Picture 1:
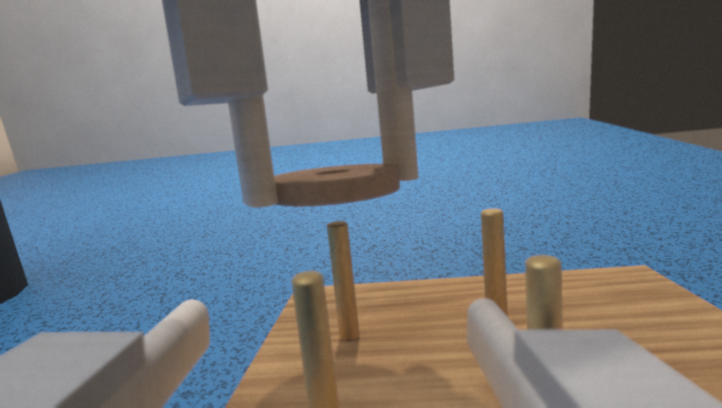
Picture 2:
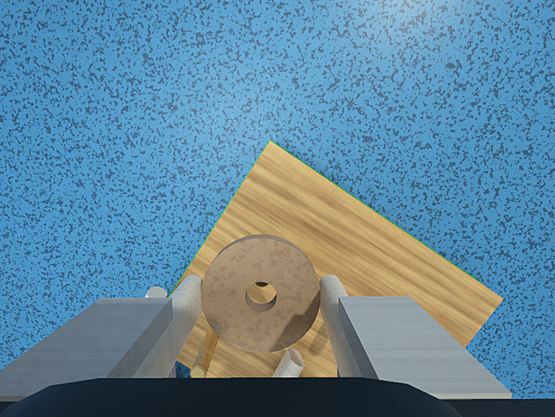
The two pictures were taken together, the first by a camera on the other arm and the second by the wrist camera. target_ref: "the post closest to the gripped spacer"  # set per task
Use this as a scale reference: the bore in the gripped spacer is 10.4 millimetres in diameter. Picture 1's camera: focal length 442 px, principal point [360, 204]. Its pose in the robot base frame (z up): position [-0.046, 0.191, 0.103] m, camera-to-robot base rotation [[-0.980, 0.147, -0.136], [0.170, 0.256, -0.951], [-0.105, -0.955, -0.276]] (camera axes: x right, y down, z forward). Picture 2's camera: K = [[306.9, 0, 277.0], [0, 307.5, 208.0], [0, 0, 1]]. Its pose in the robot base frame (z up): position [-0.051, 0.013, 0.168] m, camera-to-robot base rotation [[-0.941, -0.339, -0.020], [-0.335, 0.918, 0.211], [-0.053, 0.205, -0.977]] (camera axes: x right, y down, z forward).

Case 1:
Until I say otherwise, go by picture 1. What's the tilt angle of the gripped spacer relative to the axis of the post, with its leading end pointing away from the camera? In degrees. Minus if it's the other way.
0.0
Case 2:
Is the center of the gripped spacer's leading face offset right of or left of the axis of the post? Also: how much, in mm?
0.4 mm right
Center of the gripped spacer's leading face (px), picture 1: [335, 193]
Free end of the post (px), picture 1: [337, 222]
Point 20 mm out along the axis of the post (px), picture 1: [329, 157]
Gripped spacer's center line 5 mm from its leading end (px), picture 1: [333, 177]
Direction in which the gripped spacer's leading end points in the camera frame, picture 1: [0.09, 0.98, 0.18]
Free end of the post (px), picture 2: [262, 279]
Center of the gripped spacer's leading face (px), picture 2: [261, 289]
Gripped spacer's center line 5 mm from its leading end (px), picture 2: [261, 295]
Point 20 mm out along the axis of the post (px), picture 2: [258, 302]
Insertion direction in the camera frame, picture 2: [0.00, -0.12, 0.99]
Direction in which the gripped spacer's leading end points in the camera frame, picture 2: [-0.01, -0.12, 0.99]
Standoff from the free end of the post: 9.0 mm
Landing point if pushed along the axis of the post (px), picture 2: [262, 280]
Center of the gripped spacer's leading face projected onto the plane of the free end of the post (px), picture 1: [338, 222]
